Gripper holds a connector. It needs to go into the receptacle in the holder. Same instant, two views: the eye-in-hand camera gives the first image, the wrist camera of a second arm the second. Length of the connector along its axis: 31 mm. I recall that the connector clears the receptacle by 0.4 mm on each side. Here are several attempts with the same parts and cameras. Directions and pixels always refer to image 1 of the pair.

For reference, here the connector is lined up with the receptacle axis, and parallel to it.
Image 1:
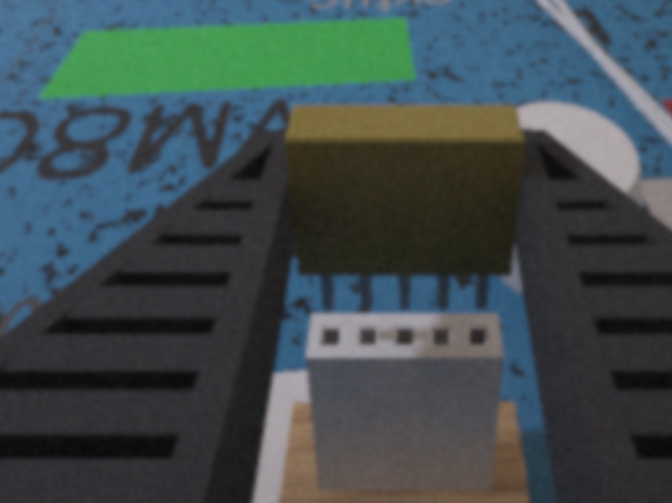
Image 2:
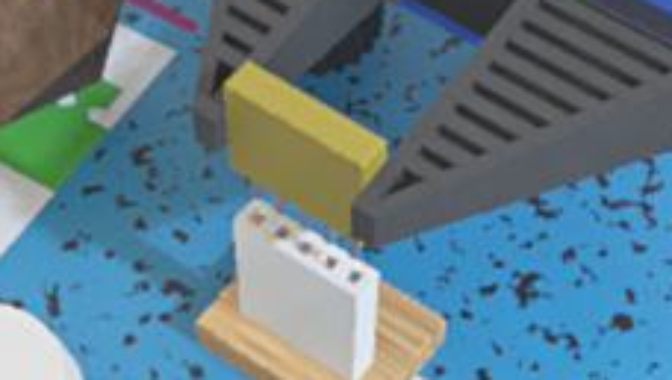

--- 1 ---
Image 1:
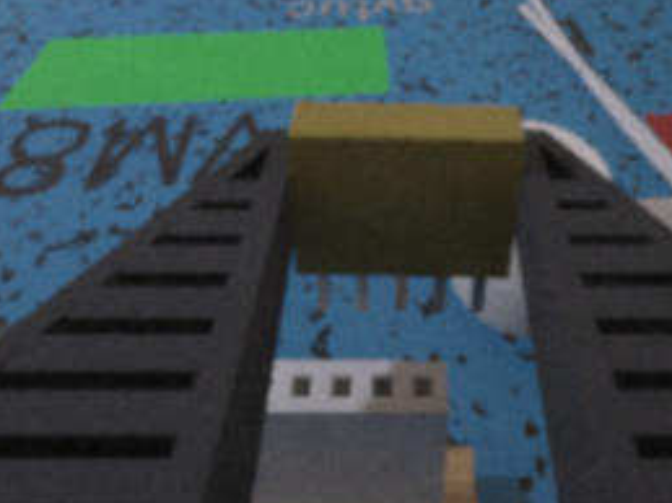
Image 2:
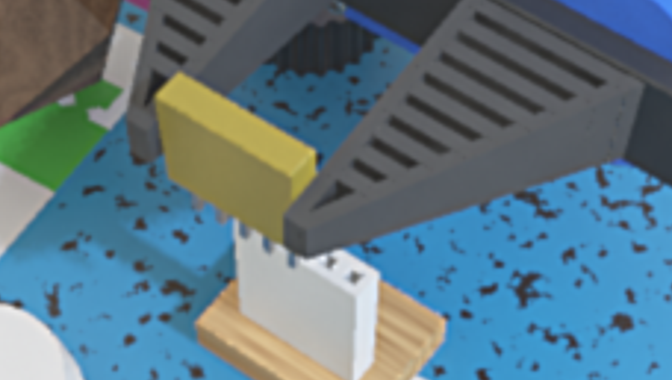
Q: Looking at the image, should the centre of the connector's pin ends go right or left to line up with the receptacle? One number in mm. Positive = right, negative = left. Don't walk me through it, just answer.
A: -8
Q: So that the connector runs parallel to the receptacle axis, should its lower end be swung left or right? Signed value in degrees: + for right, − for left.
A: 1
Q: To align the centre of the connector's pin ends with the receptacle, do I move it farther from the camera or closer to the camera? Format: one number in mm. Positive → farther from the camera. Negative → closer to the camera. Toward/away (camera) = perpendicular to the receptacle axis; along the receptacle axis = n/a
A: -6
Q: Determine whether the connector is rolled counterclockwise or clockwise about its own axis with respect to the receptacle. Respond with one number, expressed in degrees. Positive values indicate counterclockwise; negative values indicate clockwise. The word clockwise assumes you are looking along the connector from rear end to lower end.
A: 0
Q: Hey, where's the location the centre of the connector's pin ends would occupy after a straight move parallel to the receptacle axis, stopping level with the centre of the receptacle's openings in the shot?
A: (400, 332)

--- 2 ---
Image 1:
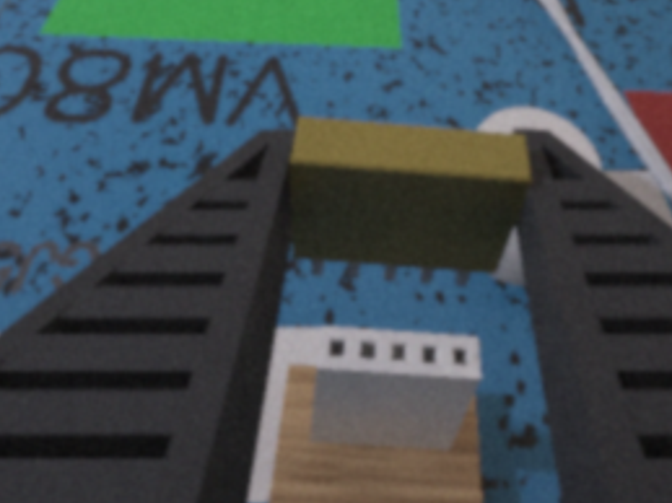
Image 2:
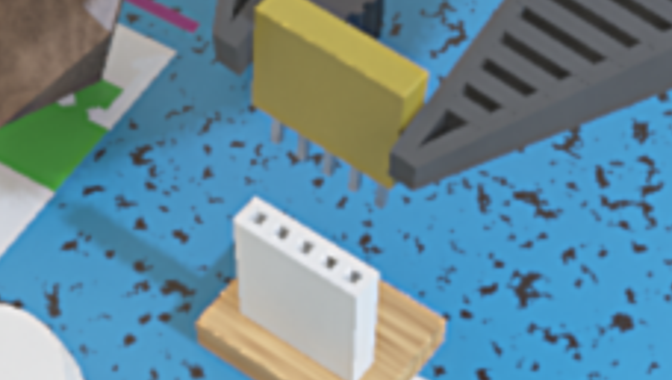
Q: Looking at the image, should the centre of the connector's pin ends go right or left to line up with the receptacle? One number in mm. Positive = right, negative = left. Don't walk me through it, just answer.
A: 4
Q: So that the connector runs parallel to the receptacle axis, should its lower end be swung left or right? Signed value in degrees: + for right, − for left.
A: -1
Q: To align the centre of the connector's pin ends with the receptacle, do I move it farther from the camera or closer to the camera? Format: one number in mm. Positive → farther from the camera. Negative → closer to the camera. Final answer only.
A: 1
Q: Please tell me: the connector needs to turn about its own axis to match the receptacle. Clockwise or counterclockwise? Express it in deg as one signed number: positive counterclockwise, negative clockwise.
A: 0
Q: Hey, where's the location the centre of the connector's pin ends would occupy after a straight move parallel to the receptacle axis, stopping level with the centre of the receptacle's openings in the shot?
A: (373, 353)

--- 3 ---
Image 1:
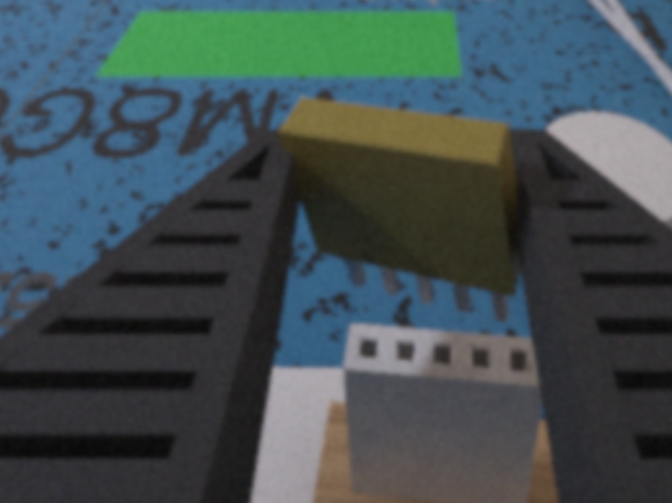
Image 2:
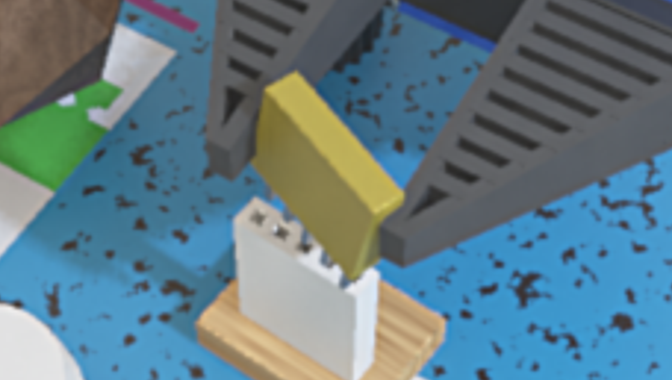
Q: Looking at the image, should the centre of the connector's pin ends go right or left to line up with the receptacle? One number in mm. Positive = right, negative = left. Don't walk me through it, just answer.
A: 2
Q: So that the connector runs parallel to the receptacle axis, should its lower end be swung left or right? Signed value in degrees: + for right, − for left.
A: -9
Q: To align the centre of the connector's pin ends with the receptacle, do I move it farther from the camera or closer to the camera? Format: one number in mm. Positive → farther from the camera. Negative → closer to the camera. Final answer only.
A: -3
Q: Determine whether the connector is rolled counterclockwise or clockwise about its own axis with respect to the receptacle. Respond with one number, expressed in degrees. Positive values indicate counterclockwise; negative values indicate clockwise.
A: -15
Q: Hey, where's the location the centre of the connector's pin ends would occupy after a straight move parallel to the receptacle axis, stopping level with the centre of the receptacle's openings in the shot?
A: (427, 331)

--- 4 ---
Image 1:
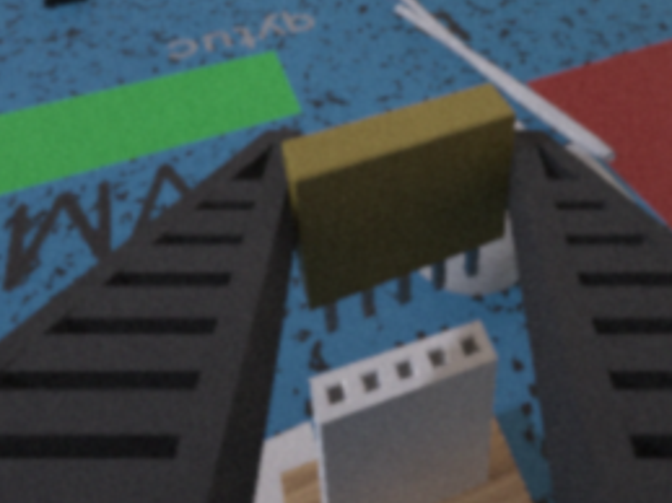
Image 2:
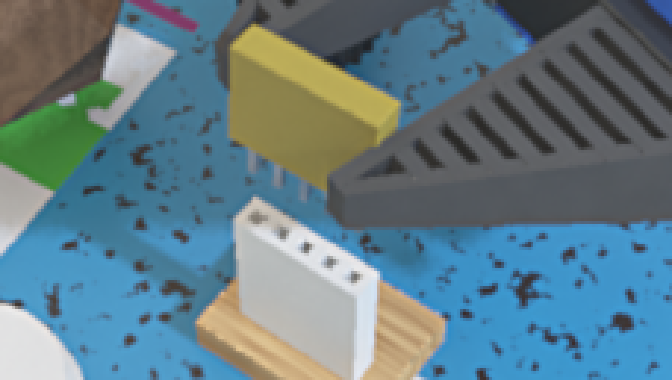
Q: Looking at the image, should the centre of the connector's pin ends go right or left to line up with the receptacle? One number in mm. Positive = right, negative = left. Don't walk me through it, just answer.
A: 0
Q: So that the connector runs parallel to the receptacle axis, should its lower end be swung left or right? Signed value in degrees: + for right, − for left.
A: 0
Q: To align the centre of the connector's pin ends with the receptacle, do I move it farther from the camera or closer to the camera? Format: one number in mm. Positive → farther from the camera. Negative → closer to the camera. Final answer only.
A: 0
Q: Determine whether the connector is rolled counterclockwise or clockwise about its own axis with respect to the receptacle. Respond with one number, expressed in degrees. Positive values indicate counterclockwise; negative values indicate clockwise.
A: 3
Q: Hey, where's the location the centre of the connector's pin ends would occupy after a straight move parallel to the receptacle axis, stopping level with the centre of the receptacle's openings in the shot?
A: (404, 367)

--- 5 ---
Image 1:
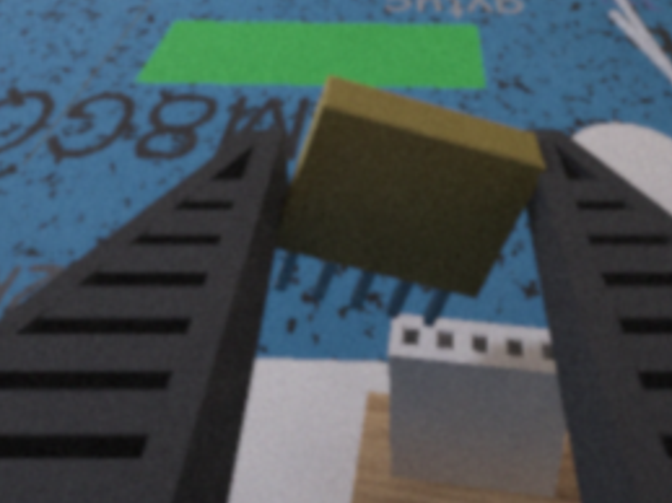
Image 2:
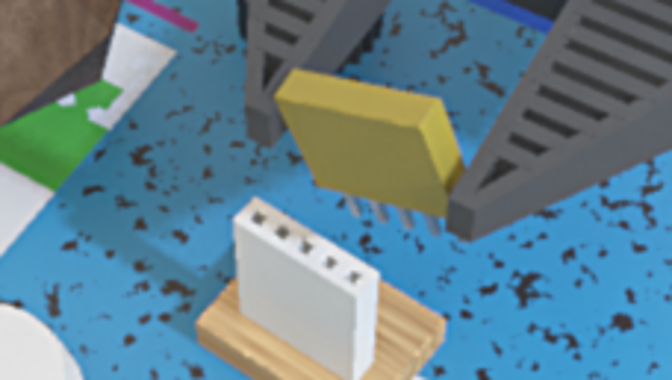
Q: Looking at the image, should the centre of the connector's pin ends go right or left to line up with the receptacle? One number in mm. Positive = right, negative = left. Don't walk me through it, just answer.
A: 17
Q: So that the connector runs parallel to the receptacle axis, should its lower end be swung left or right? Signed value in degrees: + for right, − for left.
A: 19
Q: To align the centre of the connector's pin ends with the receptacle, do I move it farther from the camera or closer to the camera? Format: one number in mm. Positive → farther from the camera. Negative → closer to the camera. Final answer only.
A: 5
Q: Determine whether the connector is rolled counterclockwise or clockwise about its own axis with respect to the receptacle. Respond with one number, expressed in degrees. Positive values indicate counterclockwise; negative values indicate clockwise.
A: 6
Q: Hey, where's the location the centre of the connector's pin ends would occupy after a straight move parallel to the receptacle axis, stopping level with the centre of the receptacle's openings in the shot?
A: (358, 371)
